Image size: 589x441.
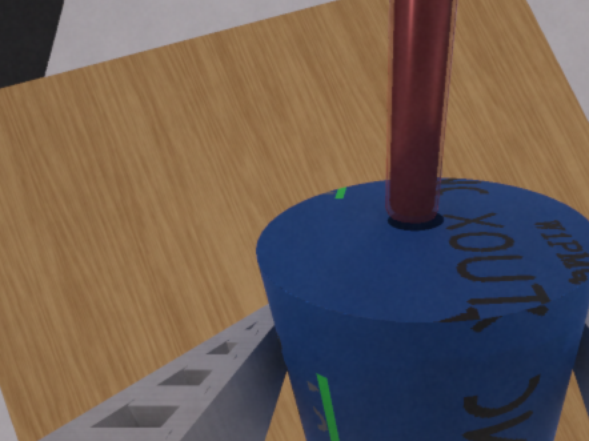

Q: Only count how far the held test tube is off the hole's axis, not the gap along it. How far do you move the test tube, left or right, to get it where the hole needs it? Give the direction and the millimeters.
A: 0.7 mm right

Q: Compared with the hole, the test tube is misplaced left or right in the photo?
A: Left

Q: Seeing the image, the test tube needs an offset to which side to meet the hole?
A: The right

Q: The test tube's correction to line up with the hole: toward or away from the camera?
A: Toward

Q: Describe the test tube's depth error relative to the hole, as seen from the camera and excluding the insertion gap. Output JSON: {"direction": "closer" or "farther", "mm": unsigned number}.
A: {"direction": "farther", "mm": 1.3}

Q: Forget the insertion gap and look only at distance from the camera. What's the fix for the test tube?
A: Move it toward the camera.

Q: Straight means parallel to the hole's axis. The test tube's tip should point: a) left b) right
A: b

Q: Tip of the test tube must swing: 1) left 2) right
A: 2

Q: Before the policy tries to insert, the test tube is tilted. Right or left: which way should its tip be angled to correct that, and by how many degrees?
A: Right, 5 degrees
